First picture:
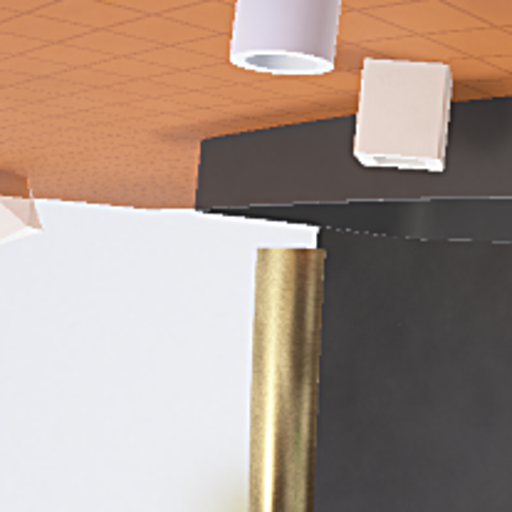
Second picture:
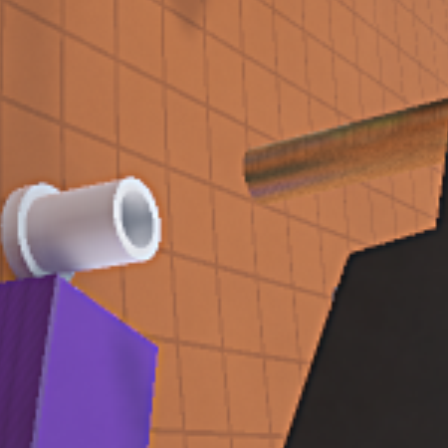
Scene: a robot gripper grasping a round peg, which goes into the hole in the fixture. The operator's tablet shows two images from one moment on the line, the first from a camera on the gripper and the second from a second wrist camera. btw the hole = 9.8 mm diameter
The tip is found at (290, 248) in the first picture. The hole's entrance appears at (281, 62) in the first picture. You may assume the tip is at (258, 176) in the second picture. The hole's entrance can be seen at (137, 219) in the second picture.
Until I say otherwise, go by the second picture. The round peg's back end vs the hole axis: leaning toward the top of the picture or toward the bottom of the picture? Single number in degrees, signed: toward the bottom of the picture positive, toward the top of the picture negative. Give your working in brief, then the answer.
Tip at (258, 176)
30 mm back along its center line: (438, 132)
If it were straight, that would be at (440, 139)
The difference has a component of 7.8 px toward the top of the picture
At about 6.92 px/mm, that's 7.8 / 6.92 = 1.1 mm
Its back end leans asin(1.1 / 30) = 2° that way, so its tip points toward the bottom of the picture
=> -2

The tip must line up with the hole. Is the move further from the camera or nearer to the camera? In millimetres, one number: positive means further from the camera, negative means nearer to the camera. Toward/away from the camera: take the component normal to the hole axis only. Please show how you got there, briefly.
The second picture: tip at (258, 176), hole at (137, 219)
The first picture: tip at (290, 248), hole at (281, 62)
Let g be the gap along the axis, d the offset away from the second picture's camera, and s the offset downward in the second picture
s ≈ -3.0 mm
In the second picture it looks 19.4 mm out along the axis: 0.84 g + 0.54 d = 19.4
In the first picture it looks 3.7 mm across the axis (right is positive): -0.43 d - 0.9 s = 3.7
Solving: g = 24.6 mm, d = -2.3 mm
=> +2.3

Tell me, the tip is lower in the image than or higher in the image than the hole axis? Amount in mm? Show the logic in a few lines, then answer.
Tip at (258, 176), hole at (137, 219)
Gap along the axis ≈ 24.6 mm
Pushed straight in, it lands at (125, 202)
Its miss has a component of 18.4 px toward the top of the picture
Scale that way ≈ 6.21 px/mm
Offset = 18.4 / 6.21 = 3.0 mm
=> Higher, 3.0 mm
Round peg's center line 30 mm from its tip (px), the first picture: (281, 476)
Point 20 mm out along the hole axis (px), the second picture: (243, 199)
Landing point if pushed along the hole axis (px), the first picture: (310, 63)
